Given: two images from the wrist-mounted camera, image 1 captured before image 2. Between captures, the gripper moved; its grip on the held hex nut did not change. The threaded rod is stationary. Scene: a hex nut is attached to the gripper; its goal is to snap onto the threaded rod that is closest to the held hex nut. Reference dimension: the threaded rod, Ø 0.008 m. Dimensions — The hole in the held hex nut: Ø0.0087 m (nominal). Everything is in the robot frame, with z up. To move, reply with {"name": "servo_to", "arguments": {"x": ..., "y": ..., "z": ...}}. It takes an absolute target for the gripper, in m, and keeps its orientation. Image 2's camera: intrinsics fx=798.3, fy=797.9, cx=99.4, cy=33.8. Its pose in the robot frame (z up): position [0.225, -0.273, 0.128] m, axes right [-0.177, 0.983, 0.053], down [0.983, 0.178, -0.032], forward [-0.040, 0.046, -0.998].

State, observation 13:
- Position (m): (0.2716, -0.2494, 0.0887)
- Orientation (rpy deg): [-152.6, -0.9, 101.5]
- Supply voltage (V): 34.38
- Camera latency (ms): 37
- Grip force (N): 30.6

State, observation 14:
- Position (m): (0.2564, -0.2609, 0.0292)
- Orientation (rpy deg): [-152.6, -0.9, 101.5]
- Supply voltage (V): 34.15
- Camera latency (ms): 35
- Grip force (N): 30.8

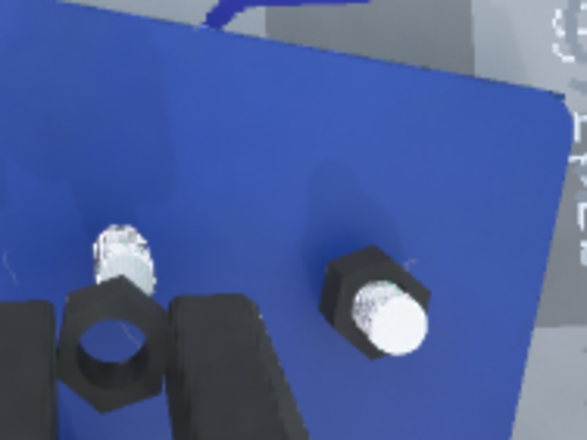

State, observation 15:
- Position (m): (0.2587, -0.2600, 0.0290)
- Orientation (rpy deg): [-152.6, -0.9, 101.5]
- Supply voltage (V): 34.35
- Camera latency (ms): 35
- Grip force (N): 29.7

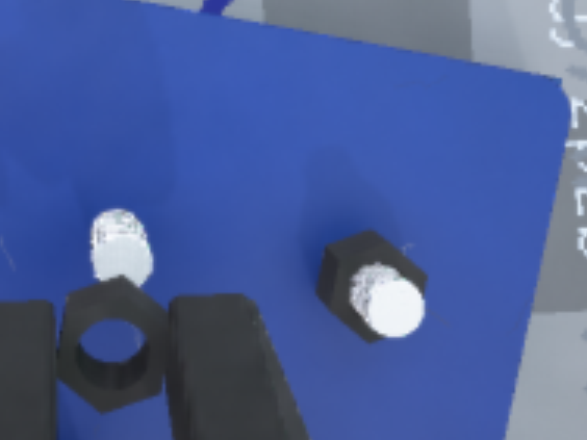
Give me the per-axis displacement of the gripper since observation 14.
(0.0023, 0.0009, -0.0002)

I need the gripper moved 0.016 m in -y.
{"name": "servo_to", "arguments": {"x": 0.2587, "y": -0.2760, "z": 0.0290}}
